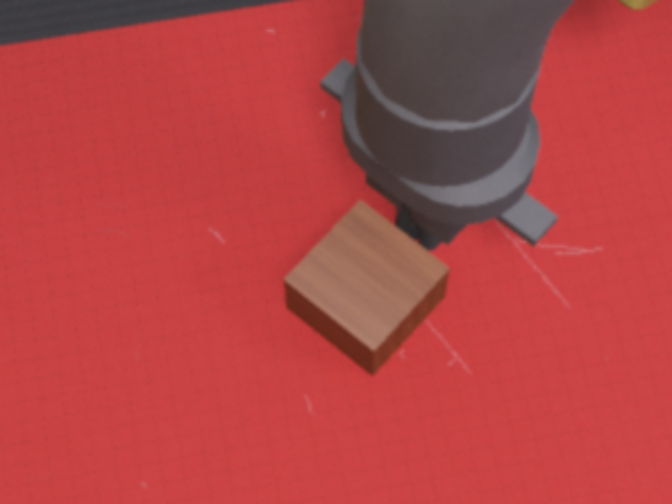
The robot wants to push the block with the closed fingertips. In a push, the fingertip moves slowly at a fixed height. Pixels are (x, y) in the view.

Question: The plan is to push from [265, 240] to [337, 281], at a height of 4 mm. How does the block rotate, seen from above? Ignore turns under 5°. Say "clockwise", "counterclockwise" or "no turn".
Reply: no turn
